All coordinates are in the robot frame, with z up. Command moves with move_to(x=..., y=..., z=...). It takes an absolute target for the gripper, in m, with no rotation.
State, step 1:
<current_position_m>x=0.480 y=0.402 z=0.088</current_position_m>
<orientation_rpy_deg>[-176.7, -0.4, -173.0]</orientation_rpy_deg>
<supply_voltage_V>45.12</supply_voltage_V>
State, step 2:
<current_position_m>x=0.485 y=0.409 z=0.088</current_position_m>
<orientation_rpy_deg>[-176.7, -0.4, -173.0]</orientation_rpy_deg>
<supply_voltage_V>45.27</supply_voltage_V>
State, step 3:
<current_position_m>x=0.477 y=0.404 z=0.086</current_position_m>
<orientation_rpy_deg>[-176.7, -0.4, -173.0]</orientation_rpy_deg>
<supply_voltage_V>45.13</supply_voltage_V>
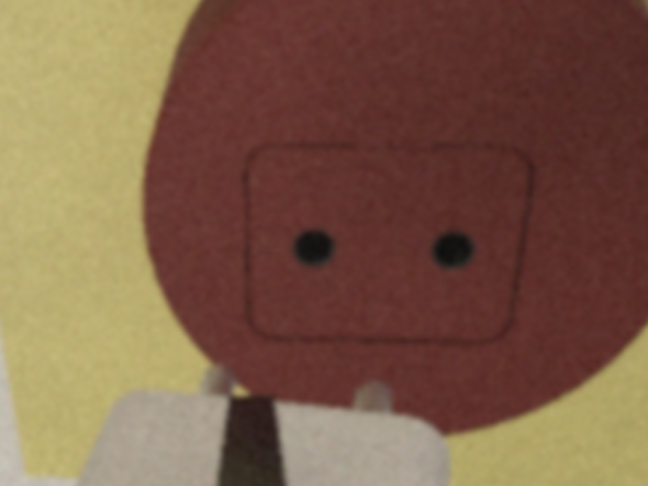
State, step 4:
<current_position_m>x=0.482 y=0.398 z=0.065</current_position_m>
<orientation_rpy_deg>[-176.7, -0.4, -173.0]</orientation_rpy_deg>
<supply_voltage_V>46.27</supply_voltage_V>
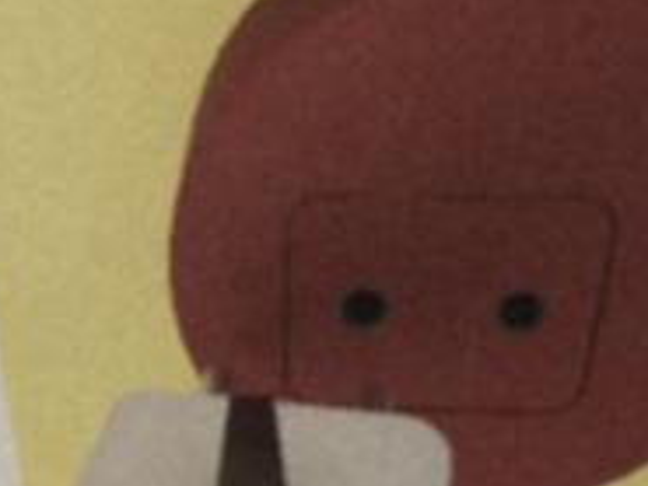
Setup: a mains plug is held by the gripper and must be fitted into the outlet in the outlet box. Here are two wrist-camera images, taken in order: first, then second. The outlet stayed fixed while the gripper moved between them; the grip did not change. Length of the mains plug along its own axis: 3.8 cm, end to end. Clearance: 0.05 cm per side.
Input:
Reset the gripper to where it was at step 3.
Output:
move_to(x=0.477, y=0.404, z=0.086)
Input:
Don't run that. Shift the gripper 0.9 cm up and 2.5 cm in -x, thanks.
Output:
move_to(x=0.457, y=0.398, z=0.074)
